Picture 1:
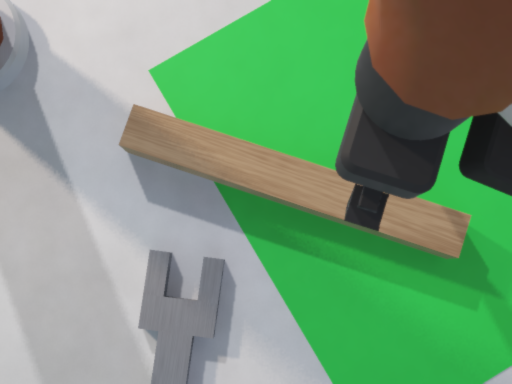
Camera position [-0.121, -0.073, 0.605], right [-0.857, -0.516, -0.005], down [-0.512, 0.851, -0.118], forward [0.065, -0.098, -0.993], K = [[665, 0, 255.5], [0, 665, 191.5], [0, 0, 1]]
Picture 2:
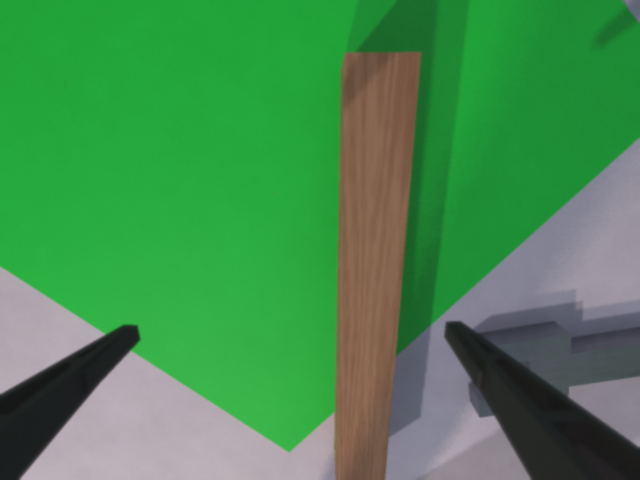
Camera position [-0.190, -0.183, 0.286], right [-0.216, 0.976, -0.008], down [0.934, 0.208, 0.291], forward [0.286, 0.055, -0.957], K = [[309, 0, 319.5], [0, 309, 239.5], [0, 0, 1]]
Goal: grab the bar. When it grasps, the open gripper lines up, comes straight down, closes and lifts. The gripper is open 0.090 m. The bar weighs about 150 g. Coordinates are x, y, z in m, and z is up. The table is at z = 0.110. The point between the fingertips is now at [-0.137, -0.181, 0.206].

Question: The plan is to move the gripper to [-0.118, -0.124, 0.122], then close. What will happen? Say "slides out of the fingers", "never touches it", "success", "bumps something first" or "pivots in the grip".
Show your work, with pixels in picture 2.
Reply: Open fingertips: [317, 296] and [471, 294]
Their height above the table: 0.012 m
Way in: clear.
The fingers overlap it by 0.019 m from their tips.
Width at the pads: 0.031 m
Once gripped, the pads press on it head-on.
Weight: about 150 g
Center of mass: [365, 306], 0.005 m horizontally from the middle of where it's gripped
The pads can hold that.
Answer: success
